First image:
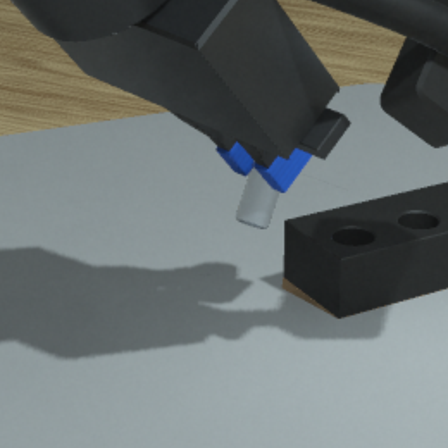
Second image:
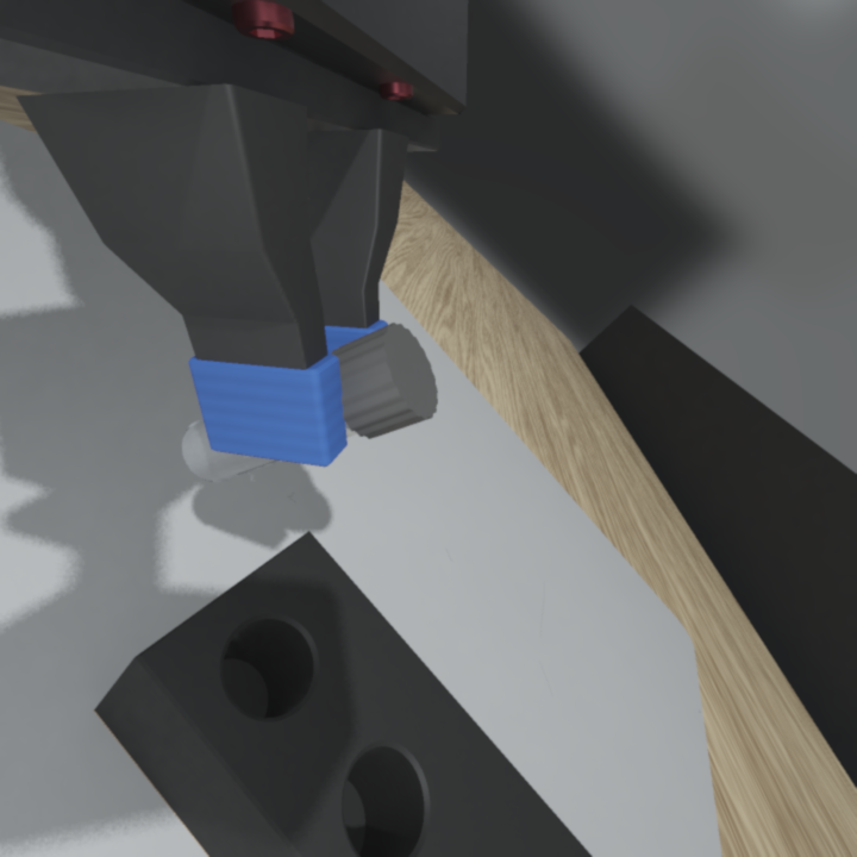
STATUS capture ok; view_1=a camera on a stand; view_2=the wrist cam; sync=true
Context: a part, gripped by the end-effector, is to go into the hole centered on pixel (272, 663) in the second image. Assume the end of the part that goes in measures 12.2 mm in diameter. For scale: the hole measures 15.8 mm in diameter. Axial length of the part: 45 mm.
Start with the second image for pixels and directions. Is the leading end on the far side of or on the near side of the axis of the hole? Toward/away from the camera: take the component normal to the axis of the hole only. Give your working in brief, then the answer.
The second image: leading end at [209, 451], hole at [272, 663]
The first image: leading end at [250, 224], hole at [353, 235]
Let g be the gap along the axis, d the offset away from the second image's camera, and s the offset to the right in the second image
s ≈ -32.1 mm
In the second image it looks 11.4 mm out along the axis: 0.49 g + 0.82 d + 0.31 s = 11.4
In the first image it looks 2.8 mm out along the axis: 0.9 g + 0.28 d + 0.33 s = 2.8
Solving: g = 8.3 mm, d = 21.1 mm
=> far side
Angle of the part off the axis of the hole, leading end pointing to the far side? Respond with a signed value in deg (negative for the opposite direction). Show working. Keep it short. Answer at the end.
If it were straight, the part would be seen about 42° from end-on
It's seen about 41° from end-on
Its back end leans 42 - 41 = 1° to the near side, so its leading end points to the far side
=> 1
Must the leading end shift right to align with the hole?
yes
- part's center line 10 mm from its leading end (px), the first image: [259, 198]
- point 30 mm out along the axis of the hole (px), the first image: [356, 161]
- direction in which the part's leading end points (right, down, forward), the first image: [-0.33, 0.94, 0.07]
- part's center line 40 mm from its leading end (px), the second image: [386, 381]
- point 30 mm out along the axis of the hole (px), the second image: [368, 582]
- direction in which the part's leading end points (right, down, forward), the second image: [-0.87, 0.29, 0.39]
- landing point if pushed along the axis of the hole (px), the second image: [193, 477]
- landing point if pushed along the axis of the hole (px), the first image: [250, 245]
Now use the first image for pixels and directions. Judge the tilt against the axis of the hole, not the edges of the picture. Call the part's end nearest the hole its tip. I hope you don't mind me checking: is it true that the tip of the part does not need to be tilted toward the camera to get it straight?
Yes
